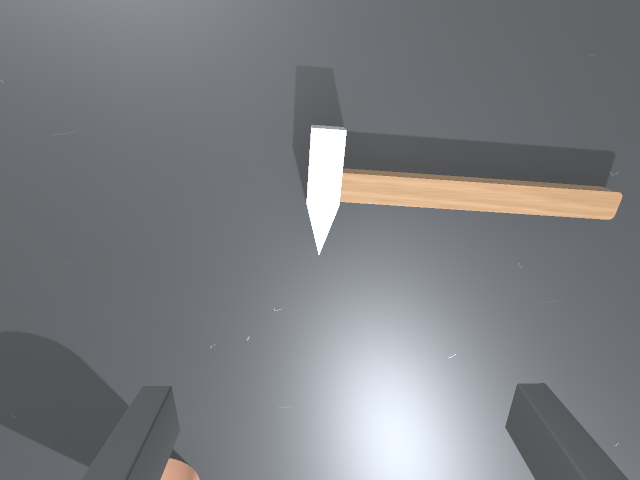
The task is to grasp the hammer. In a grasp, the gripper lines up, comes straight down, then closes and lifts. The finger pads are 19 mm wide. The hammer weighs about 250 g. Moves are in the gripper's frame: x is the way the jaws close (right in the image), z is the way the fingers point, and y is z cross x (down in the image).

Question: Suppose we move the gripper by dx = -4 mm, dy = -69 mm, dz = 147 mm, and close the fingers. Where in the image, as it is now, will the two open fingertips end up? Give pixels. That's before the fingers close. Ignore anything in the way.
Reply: (237, 135) and (409, 136)

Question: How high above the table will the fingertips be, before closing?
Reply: 6 mm

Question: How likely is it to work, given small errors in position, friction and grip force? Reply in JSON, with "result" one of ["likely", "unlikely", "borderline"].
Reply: {"result": "likely"}
